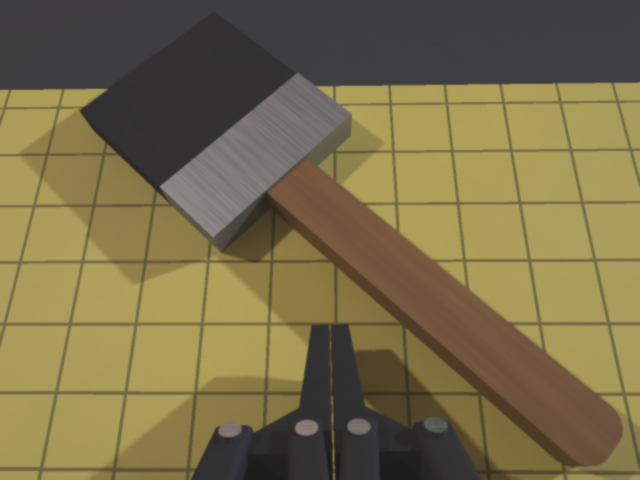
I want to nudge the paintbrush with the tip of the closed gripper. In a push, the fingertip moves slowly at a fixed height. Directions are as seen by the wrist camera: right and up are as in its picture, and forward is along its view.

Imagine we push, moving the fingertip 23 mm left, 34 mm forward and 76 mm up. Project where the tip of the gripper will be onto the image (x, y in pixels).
(262, 115)

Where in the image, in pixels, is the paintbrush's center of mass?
(285, 180)

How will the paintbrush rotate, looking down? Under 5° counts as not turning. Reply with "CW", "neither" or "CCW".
neither
